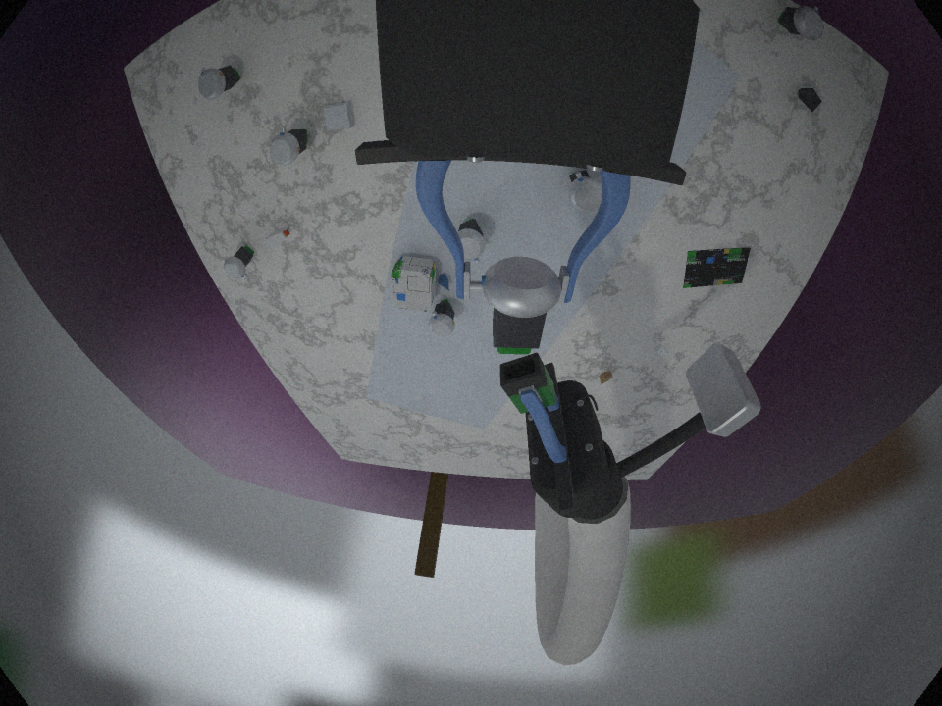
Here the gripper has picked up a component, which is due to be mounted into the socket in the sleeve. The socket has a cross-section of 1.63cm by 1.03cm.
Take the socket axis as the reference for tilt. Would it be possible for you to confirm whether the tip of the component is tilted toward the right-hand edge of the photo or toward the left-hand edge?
It is tilted toward the left-hand edge.
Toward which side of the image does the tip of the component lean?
Left
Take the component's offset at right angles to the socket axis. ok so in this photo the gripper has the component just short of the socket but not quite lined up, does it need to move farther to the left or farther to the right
farther to the left
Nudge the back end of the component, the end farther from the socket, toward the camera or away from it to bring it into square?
Away from it
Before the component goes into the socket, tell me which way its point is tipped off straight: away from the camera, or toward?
Away
